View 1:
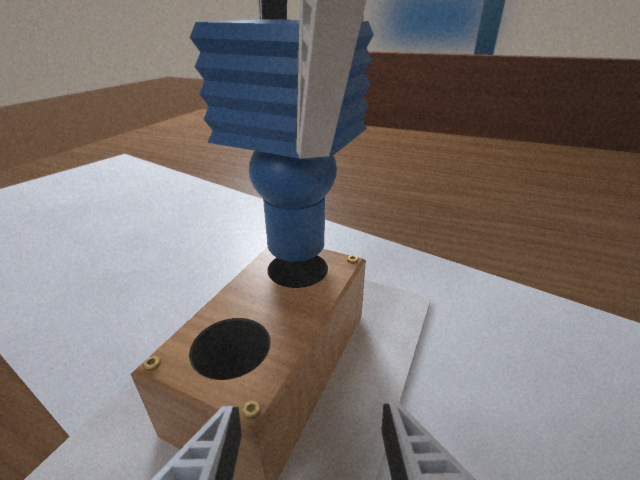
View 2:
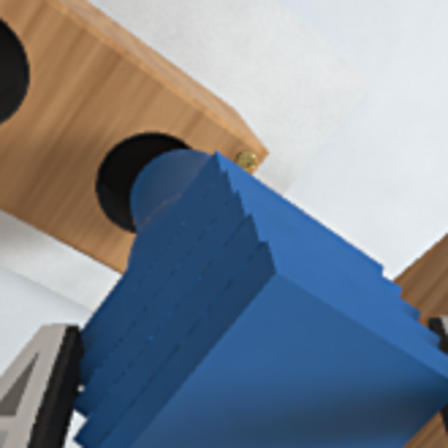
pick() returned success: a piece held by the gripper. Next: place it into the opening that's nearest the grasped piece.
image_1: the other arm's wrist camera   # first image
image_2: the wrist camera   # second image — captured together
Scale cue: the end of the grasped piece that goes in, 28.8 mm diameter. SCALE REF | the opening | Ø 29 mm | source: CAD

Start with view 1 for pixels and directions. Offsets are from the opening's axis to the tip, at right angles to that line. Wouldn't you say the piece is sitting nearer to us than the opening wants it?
No
